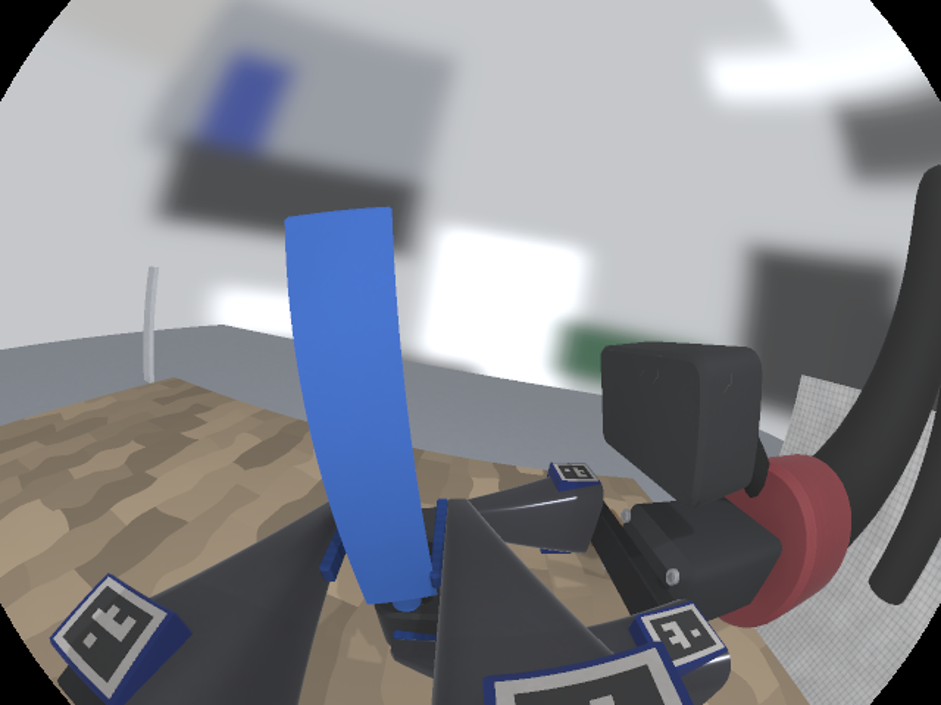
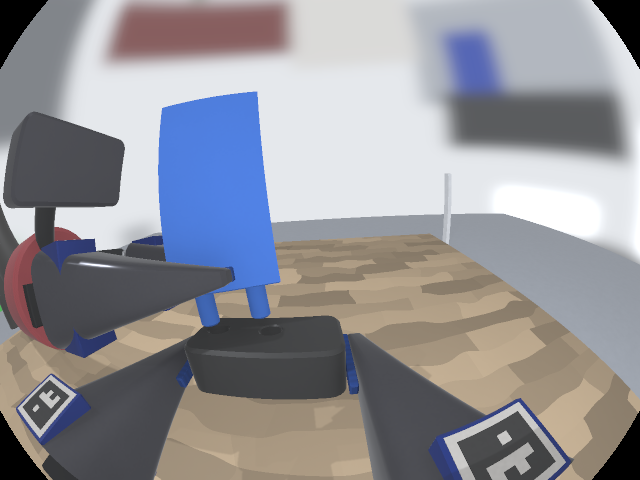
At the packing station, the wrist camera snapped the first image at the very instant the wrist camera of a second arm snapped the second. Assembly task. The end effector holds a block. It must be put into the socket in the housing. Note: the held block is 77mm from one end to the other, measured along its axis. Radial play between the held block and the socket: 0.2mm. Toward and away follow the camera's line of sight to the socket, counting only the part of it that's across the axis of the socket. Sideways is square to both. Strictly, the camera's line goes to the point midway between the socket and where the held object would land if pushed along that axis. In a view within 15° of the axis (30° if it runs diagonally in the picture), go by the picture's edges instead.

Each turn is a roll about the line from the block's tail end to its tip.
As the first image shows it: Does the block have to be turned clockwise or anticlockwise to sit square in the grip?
Clockwise
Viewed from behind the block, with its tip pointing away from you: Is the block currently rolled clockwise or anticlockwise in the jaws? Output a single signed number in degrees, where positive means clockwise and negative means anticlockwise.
-14
